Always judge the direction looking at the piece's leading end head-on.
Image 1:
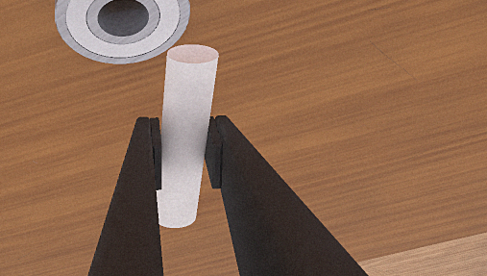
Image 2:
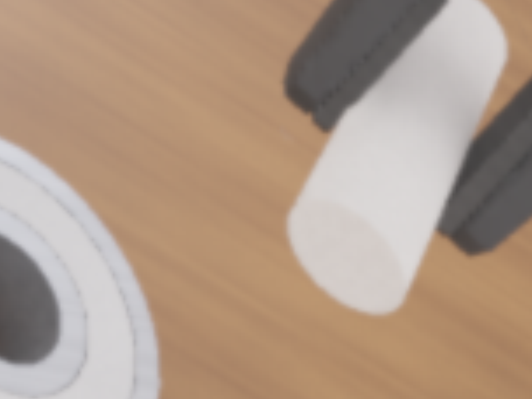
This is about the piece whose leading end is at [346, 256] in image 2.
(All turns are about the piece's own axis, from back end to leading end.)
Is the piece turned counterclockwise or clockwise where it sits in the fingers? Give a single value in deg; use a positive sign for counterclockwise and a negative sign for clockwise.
-4
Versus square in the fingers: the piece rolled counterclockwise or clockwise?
clockwise
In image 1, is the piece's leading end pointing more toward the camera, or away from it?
away
